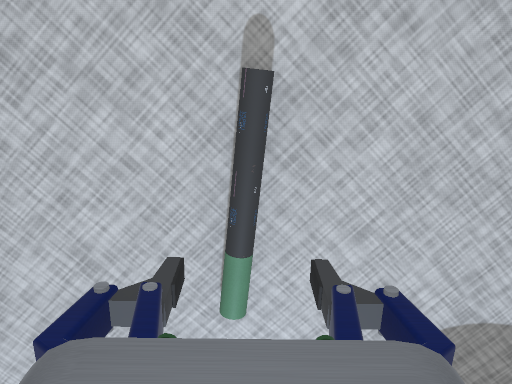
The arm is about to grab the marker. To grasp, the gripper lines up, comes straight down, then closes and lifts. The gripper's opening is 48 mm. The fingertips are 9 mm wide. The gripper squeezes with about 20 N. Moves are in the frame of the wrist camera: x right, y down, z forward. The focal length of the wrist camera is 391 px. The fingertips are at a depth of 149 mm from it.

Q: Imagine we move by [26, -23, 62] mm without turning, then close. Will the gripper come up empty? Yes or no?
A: Yes
